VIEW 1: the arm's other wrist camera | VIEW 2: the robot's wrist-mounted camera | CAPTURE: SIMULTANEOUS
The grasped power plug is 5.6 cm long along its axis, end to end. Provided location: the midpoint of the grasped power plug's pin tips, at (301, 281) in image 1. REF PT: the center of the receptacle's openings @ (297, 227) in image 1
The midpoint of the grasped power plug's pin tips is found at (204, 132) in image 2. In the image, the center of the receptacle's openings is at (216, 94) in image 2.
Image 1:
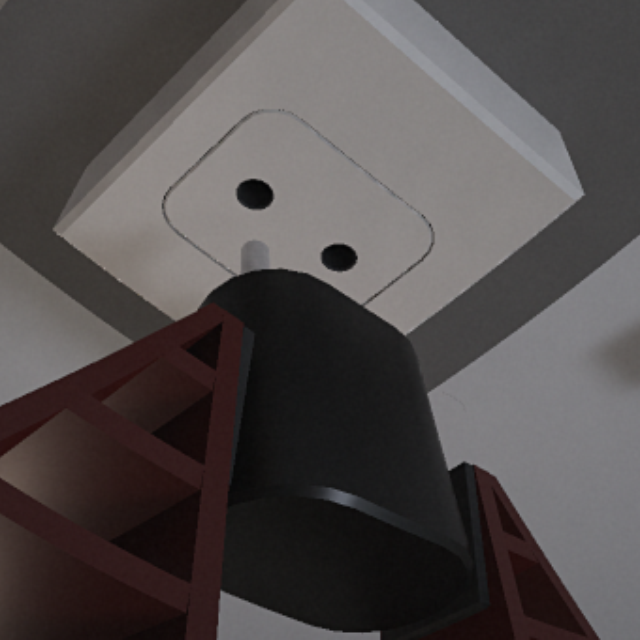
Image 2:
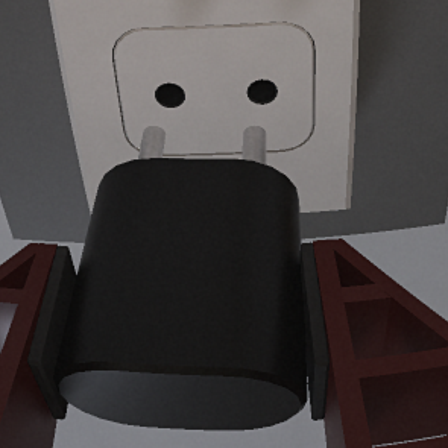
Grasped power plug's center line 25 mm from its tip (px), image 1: (311, 388)
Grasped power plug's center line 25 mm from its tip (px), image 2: (194, 235)
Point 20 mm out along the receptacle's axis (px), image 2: (214, 154)
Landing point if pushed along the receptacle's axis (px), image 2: (206, 94)
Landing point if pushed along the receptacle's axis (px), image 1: (306, 234)

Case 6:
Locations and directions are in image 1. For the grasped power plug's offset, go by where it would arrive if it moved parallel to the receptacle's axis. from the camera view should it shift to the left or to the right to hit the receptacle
to the left

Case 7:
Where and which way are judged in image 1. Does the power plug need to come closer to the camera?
Yes.

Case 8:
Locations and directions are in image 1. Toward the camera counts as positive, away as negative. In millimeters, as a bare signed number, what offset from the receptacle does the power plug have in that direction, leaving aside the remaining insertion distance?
-1.2

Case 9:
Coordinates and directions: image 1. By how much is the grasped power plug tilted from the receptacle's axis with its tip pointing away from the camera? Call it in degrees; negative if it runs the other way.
+4.0

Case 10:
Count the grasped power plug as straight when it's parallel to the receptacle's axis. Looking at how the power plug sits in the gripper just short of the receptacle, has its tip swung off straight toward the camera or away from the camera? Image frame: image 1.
Its tip has swung 4.0° away from the camera.

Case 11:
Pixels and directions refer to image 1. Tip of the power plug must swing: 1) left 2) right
2

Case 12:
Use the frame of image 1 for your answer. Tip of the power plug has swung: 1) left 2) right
1
